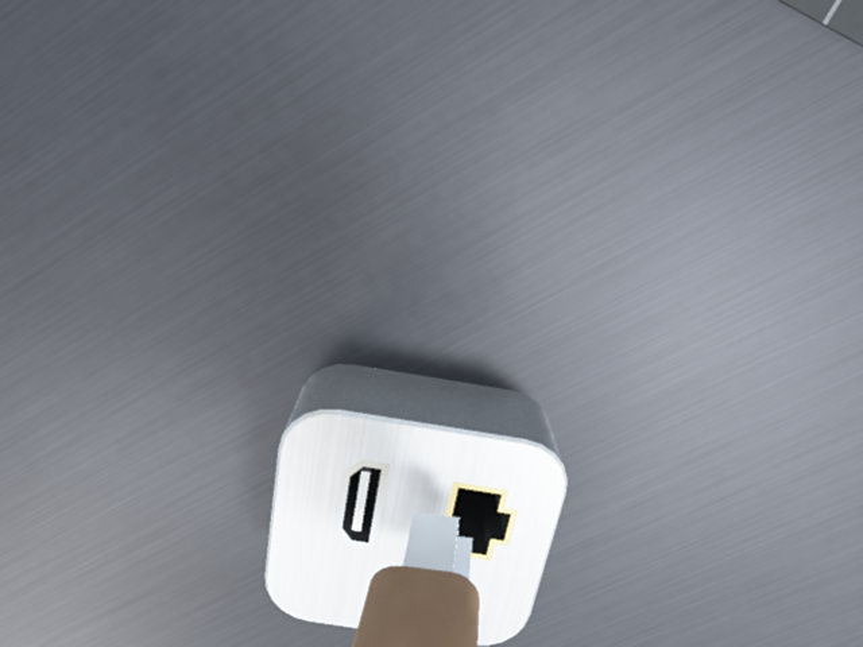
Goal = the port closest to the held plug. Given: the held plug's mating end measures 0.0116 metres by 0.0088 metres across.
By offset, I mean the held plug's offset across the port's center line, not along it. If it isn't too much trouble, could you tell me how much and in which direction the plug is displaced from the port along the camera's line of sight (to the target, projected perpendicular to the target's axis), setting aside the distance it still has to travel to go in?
1.3 mm toward the camera
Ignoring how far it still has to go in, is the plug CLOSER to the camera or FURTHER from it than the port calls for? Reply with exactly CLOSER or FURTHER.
CLOSER
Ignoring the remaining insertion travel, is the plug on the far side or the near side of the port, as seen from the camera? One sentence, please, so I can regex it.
It is on the near side.
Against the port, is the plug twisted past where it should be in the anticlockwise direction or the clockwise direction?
anticlockwise
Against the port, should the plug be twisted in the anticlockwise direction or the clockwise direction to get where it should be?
clockwise
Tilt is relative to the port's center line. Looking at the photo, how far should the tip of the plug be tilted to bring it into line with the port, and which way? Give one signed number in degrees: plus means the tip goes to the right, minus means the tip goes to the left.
-6°
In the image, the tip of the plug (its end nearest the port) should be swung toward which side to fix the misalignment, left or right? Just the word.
left
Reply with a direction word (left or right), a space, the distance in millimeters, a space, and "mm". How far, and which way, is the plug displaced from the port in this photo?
left 6.1 mm
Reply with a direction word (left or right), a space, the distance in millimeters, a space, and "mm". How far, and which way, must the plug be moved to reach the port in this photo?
right 6.1 mm
